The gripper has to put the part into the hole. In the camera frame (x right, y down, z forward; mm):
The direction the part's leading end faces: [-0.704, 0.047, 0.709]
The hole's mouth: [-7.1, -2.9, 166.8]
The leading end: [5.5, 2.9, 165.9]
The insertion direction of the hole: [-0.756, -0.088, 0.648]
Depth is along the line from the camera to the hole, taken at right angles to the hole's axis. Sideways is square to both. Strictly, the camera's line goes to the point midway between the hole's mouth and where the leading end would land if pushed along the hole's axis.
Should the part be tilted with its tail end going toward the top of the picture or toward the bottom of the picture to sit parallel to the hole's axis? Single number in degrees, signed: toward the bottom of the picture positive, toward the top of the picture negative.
7.3
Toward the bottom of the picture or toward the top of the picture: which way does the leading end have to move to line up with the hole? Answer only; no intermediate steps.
Up
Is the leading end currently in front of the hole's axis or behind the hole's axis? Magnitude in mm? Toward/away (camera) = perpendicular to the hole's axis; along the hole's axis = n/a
Behind, 8 mm
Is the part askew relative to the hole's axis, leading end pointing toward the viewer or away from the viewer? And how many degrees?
Away, 5.2°
